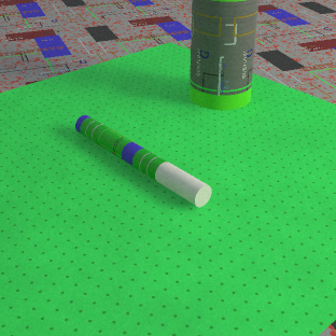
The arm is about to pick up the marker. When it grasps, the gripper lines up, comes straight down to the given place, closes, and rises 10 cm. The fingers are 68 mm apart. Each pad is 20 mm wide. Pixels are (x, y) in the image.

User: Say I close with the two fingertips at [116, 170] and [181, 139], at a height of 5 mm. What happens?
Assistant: It's held firmly, and lifts cleanly.
